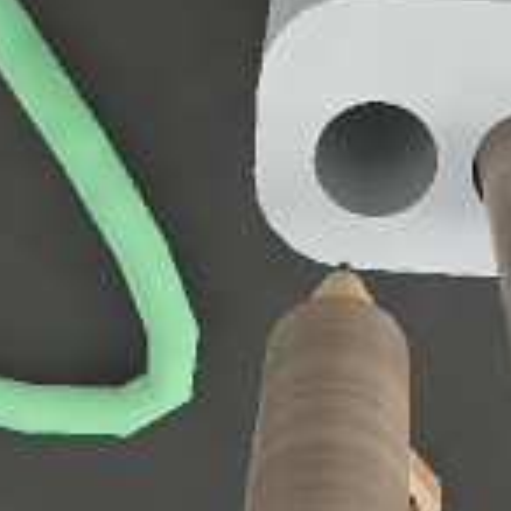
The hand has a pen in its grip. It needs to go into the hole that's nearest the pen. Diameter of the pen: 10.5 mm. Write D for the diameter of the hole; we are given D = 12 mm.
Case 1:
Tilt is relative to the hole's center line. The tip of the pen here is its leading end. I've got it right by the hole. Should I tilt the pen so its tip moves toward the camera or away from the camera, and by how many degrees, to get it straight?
Tip away from the camera, 2°
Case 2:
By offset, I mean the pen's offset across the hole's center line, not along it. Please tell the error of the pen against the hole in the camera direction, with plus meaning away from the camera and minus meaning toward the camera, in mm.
-1.6 mm
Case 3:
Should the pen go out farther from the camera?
Yes
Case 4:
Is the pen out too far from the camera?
No
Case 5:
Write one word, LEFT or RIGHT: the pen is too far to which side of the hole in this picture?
LEFT
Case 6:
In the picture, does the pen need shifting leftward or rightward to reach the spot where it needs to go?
It needs shifting rightward.
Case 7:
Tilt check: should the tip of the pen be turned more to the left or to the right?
left
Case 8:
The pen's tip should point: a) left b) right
a
